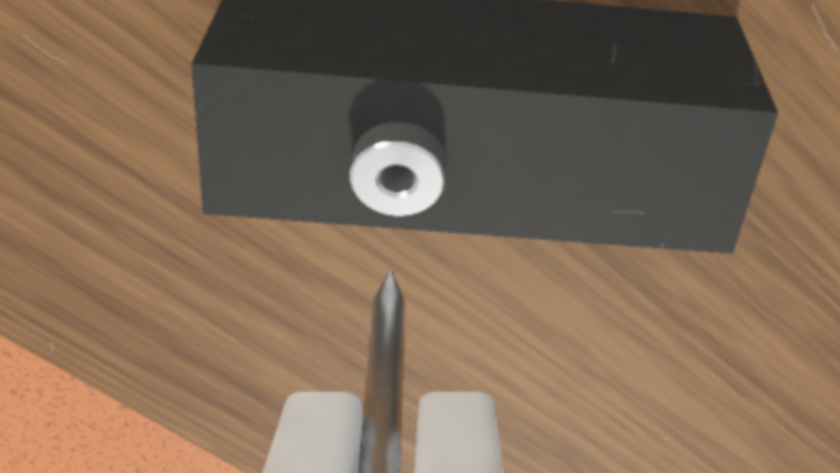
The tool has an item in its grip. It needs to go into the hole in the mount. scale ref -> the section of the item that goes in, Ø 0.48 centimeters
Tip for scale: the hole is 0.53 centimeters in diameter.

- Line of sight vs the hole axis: 39.5°
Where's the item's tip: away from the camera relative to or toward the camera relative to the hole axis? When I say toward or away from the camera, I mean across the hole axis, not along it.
Away
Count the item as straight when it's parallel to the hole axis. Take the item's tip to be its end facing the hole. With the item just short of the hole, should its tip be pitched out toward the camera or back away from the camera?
Out toward the camera
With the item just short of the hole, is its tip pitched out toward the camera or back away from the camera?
Back away from the camera
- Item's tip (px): (390, 271)
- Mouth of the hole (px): (397, 181)
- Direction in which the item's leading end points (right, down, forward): [-0.05, -0.48, 0.88]
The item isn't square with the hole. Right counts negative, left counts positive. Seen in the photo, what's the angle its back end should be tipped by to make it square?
2.2°
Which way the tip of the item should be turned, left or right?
It should be turned to the right.
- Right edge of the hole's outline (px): (415, 183)
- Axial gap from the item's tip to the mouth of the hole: 10.5 mm
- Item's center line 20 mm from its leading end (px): (384, 376)
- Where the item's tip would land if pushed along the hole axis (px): (396, 222)
